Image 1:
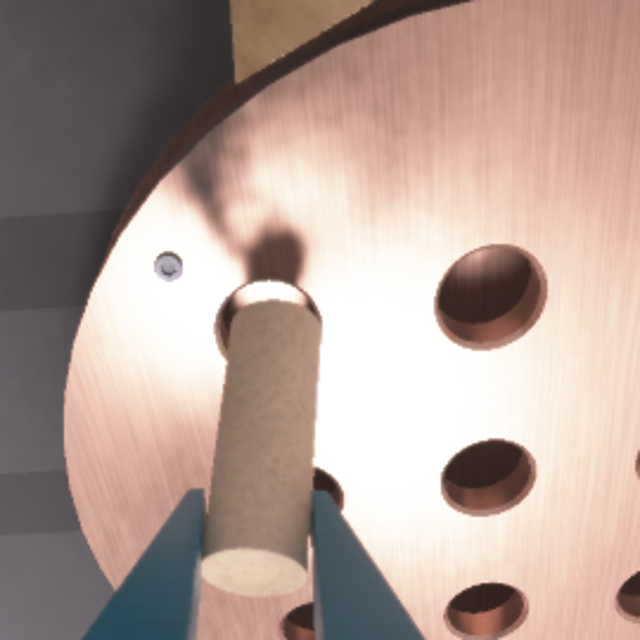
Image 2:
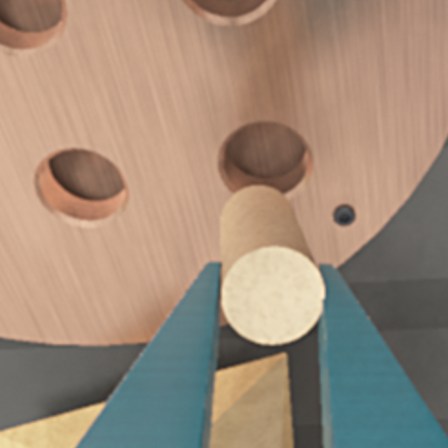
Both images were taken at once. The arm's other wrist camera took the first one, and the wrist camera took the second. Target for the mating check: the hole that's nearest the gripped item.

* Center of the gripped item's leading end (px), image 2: (258, 223)
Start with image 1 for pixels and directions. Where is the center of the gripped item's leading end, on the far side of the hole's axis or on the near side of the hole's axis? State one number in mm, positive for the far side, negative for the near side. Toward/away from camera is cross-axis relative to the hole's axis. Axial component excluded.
-5
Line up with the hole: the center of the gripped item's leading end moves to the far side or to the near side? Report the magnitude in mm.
Far side, 5 mm
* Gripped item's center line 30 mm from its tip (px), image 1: (258, 517)
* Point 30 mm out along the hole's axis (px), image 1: (268, 440)
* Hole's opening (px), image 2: (265, 164)
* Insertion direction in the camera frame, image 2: [0.00, -0.67, 0.74]
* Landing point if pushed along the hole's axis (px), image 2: (259, 189)
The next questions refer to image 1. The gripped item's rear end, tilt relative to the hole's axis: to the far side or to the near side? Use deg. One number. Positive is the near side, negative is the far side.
-21
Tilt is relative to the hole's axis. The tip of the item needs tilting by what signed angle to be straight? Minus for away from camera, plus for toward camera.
-21°
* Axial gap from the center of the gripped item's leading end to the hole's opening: 10 mm
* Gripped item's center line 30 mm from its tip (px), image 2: (269, 277)
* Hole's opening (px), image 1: (268, 331)
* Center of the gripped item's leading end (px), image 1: (276, 332)
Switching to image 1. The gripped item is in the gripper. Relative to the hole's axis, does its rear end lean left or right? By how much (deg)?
Left, 5 degrees
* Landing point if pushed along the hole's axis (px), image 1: (276, 299)
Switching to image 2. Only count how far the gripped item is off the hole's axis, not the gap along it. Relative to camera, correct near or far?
Near
